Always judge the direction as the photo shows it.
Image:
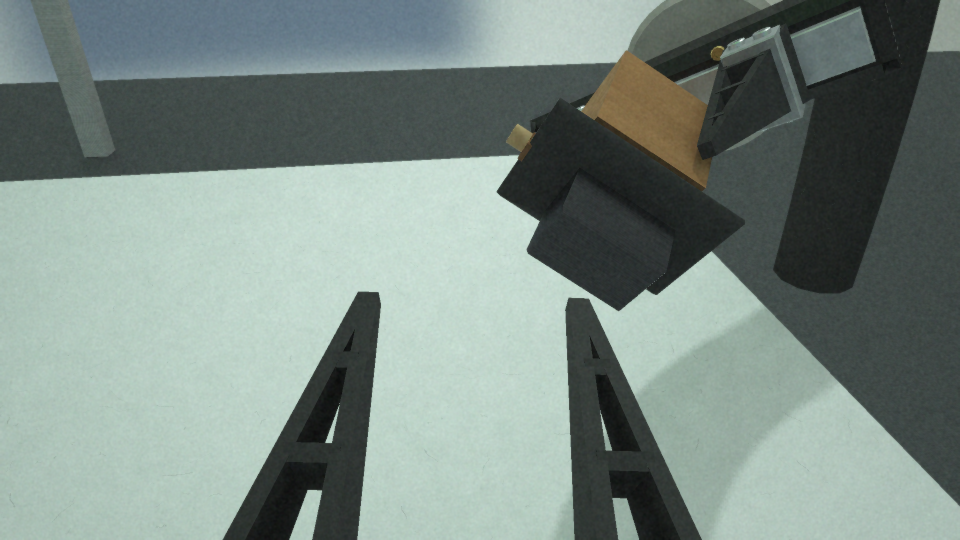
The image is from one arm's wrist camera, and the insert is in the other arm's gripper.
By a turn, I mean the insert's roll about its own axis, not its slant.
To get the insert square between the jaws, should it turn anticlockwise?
No

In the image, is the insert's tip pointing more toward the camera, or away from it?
Toward
